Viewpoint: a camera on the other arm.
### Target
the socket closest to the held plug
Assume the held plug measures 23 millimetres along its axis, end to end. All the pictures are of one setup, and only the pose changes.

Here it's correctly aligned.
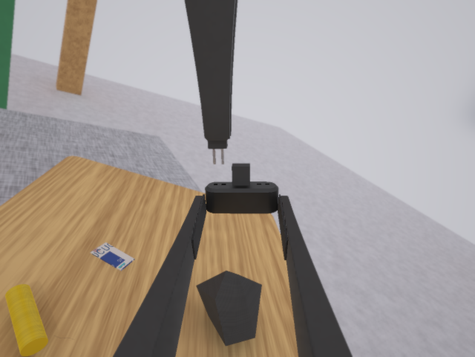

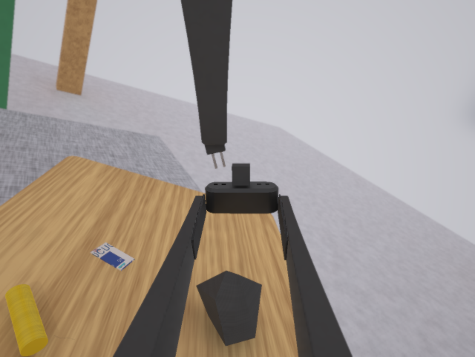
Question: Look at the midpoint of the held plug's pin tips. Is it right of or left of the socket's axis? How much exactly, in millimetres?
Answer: 1.0 mm right

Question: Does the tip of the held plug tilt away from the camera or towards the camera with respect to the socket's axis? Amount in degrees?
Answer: 1° away
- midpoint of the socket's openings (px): [219, 184]

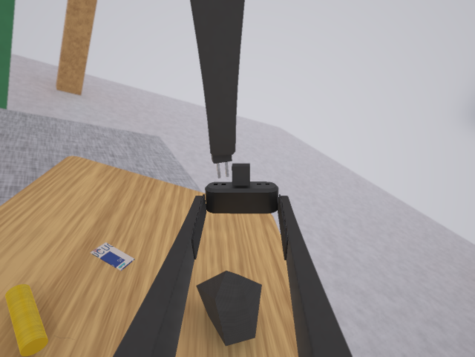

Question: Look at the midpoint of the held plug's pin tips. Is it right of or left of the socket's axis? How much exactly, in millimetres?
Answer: 2.5 mm right
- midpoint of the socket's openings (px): [219, 184]

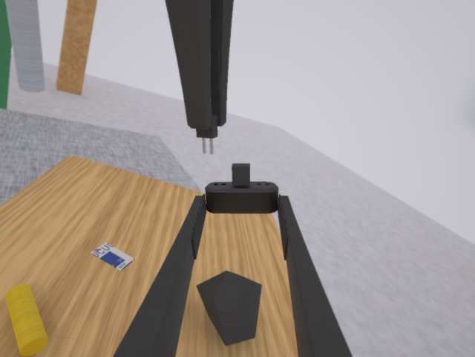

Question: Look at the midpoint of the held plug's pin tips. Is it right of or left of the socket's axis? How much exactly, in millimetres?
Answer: 6.1 mm left

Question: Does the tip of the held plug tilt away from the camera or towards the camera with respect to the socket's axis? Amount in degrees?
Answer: 0°
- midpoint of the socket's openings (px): [219, 184]

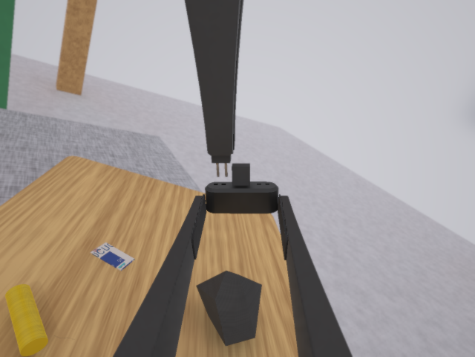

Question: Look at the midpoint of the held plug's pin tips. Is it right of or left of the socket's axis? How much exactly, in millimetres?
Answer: 1.9 mm right

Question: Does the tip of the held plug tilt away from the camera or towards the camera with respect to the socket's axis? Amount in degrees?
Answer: 6° away
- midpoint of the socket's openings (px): [219, 184]

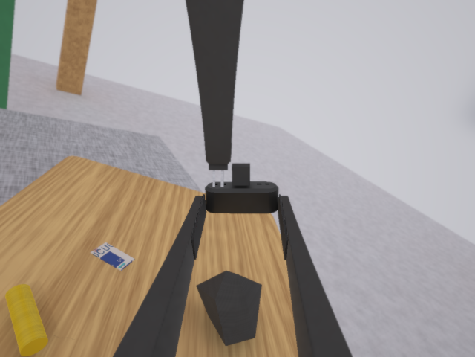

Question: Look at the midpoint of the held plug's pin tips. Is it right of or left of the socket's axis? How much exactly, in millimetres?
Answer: 1.1 mm left

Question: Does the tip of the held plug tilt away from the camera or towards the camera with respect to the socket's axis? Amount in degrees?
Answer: 21° towards
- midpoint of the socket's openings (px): [219, 184]
